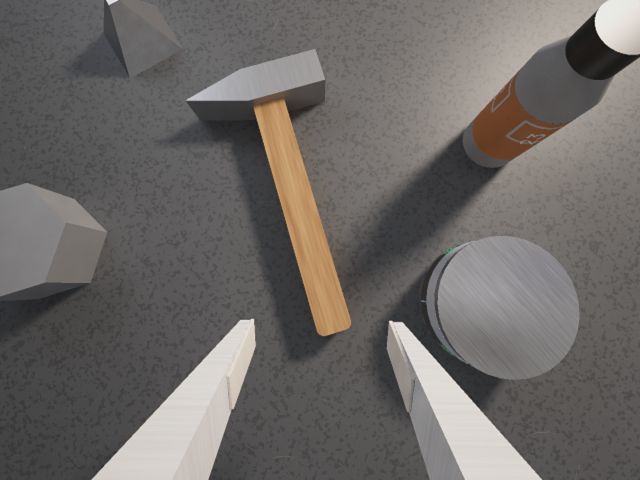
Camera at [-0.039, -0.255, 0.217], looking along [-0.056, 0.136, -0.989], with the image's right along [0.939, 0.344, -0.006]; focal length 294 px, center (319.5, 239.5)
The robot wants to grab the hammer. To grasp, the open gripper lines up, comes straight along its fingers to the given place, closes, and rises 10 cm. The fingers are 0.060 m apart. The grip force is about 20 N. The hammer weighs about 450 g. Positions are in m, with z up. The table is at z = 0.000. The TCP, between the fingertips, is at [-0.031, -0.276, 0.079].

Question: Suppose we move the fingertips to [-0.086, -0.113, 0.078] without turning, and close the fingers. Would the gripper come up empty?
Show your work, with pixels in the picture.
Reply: Open fingertips: [274, 3] and [385, 3]
Their height above the table: 0.078 m
Way in: clear.
Between the pads: nothing. They close 0.055 m short of it.
Answer: Yes

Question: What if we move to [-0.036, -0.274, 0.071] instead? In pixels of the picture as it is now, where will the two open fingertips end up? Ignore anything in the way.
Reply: [249, 322] and [374, 324]

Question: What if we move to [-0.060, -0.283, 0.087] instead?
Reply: [182, 327] and [322, 329]
